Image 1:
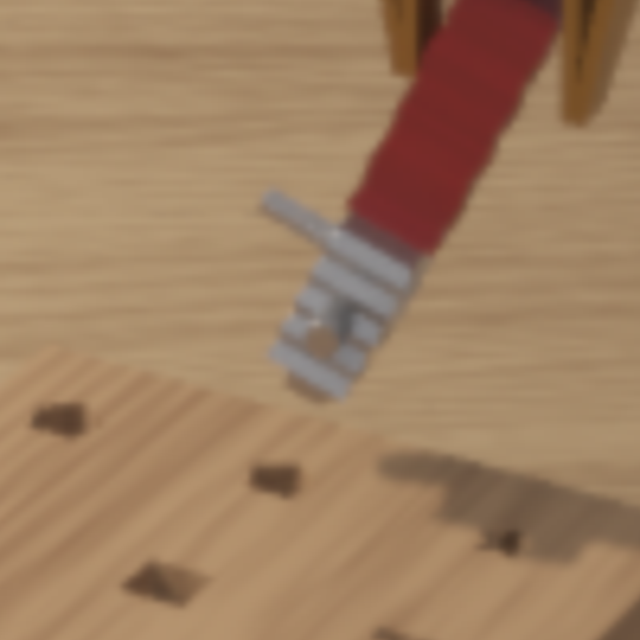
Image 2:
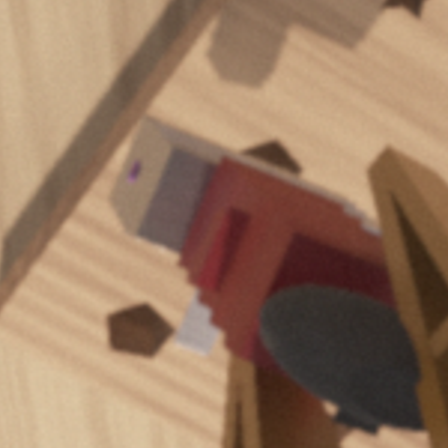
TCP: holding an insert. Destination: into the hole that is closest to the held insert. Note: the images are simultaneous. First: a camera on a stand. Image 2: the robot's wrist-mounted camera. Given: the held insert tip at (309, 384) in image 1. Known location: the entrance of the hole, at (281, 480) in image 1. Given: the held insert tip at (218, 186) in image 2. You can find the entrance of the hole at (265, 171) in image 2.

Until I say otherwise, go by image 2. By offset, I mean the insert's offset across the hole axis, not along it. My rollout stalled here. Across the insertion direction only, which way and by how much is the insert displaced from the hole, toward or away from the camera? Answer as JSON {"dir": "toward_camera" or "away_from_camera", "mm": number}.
{"dir": "toward_camera", "mm": 3.1}

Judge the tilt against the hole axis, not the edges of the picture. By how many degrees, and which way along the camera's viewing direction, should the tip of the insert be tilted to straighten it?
20° toward the camera

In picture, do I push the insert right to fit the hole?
Yes

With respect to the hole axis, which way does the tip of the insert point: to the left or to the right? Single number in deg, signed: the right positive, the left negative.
-10

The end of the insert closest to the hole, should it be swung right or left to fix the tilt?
It should be swung right.

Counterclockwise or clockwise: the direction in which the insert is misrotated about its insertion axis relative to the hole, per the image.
counterclockwise

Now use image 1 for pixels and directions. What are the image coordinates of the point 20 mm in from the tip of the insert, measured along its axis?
(396, 224)

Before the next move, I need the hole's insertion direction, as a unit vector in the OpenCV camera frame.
[-0.01, 0.81, 0.59]

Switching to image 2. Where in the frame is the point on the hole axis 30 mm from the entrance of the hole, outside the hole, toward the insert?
(276, 347)

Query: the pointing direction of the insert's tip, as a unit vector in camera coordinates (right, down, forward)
[-0.06, -0.28, 0.96]

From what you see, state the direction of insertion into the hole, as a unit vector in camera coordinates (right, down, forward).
[0.08, -0.60, 0.80]

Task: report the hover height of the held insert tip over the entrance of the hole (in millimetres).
8.0 mm

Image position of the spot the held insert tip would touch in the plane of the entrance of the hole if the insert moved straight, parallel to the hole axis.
(218, 146)

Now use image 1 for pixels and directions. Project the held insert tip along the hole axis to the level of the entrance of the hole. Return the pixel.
(304, 456)

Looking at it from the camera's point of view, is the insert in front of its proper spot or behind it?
behind

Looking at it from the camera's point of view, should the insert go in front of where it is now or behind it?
front
